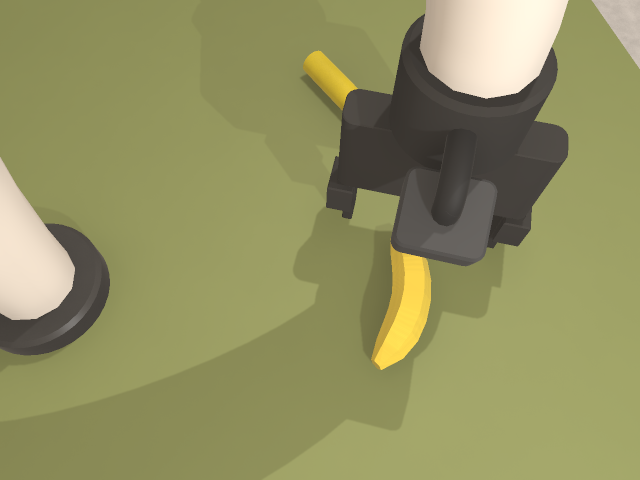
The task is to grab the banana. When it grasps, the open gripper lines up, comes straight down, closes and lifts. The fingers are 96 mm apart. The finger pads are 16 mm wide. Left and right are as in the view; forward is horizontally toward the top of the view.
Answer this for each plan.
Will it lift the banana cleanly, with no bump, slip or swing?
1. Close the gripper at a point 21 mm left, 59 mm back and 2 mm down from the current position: Yes
